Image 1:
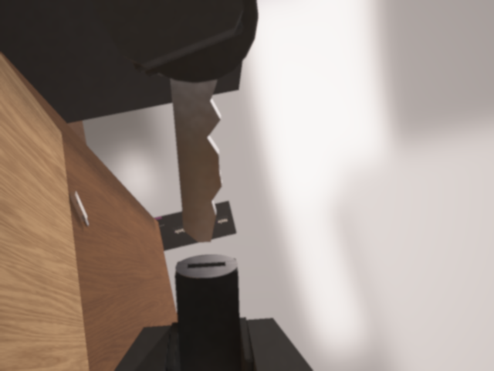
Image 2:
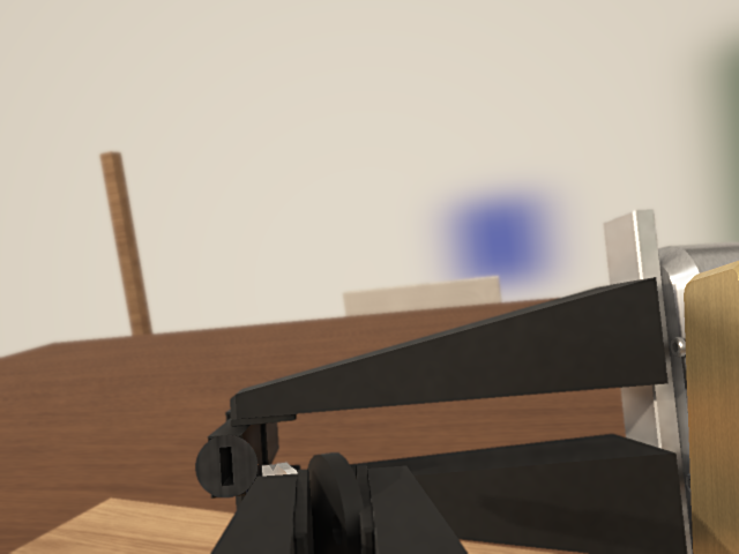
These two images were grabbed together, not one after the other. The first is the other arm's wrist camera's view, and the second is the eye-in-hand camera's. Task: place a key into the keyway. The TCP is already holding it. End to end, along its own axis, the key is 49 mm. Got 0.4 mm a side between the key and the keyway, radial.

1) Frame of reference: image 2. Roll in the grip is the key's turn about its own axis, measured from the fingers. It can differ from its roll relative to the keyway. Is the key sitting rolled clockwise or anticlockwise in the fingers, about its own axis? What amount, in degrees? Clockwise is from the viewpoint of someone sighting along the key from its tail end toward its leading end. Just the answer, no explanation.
0°
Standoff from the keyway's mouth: 0.0091 m

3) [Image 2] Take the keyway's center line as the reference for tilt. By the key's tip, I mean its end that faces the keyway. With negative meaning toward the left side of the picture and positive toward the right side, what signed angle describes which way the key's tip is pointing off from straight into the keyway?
-20°

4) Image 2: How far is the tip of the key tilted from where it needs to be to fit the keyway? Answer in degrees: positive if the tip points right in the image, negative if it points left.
-20°
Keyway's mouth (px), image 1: (206, 265)

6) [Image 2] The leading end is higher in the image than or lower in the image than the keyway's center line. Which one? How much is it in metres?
Higher, 0.0008 m

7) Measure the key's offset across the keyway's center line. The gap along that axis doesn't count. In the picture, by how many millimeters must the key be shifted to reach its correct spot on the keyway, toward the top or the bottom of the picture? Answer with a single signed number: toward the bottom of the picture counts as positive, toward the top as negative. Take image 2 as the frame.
+0.8 mm
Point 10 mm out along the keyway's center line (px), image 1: (204, 221)
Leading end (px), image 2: (266, 470)
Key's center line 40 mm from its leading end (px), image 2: (333, 518)
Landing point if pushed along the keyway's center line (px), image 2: (271, 461)
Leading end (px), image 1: (205, 239)

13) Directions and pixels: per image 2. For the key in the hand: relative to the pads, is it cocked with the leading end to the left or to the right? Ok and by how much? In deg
Left, 20°
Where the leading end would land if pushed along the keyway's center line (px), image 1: (207, 283)
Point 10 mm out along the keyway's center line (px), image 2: (218, 476)
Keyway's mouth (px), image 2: (226, 466)

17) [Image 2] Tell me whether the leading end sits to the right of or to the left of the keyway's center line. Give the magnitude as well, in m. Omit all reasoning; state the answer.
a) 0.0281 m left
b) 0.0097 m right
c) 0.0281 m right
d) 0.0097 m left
b

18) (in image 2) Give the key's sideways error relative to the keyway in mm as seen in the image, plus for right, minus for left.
+9.7 mm

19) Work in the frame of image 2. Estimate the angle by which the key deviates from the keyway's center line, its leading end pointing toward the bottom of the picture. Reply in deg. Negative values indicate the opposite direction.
+1
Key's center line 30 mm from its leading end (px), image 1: (196, 84)
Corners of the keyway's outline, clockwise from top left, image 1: (187, 264), (225, 261), (225, 266), (187, 268)

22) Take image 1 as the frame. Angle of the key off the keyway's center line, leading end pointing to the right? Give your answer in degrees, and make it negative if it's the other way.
0

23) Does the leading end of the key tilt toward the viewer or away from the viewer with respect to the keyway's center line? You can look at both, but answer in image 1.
Away

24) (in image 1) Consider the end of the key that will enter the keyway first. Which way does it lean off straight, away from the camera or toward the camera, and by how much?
Away from the camera, 20°
